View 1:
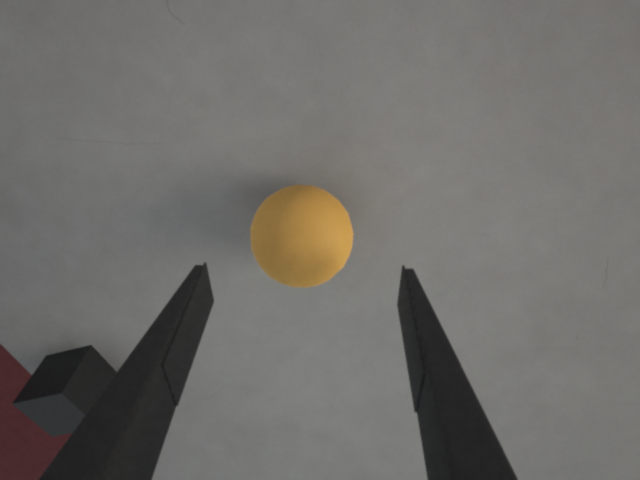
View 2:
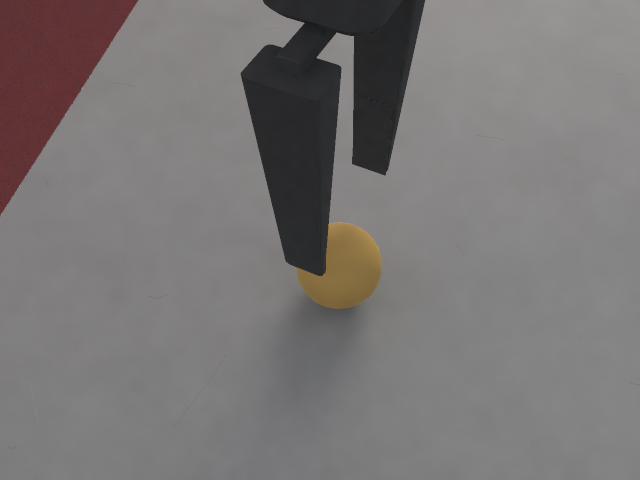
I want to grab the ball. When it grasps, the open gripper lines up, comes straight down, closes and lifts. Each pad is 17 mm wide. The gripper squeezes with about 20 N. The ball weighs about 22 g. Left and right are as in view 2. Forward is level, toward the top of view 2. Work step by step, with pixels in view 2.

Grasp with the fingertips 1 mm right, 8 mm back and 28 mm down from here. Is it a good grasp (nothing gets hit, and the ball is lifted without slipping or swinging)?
Open fingertips: (310, 318) and (368, 222)
Their height above the table: 24 mm
Way in: clear.
The fingers overlap it by 17 mm from their tips.
Width at the pads: 39 mm
Once gripped, the pads press on it about 10° from head-on.
Weight: about 22 g
Center of mass: (338, 265), 3 mm horizontally from the middle of where it's gripped
The pads can hold that.
Answer: Yes.
